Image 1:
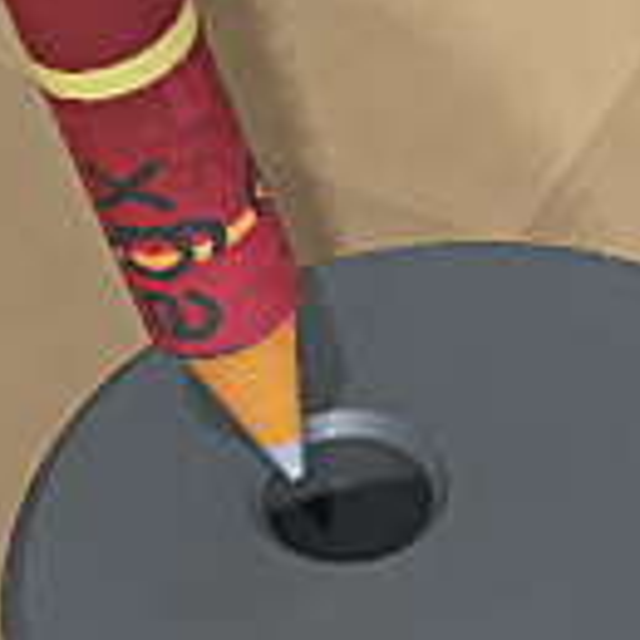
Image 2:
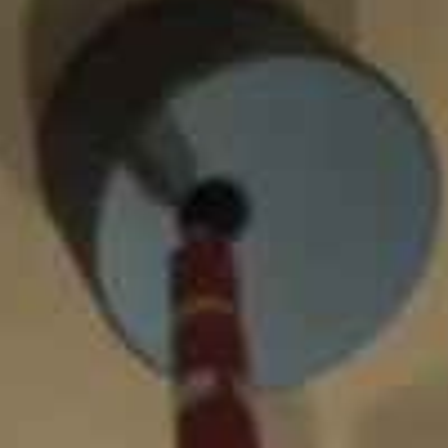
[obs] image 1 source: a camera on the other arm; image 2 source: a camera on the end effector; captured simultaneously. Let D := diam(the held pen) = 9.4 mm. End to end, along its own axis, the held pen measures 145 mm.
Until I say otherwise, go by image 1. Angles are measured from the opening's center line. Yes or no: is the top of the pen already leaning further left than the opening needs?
yes
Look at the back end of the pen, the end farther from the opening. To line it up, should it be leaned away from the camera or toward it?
Toward it
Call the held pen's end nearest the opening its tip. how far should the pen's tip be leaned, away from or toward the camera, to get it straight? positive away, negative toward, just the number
+5°
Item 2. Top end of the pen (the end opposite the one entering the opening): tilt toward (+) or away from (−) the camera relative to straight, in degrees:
-5°
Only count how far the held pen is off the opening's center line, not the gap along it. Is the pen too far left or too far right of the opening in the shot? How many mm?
Left, 3.0 mm
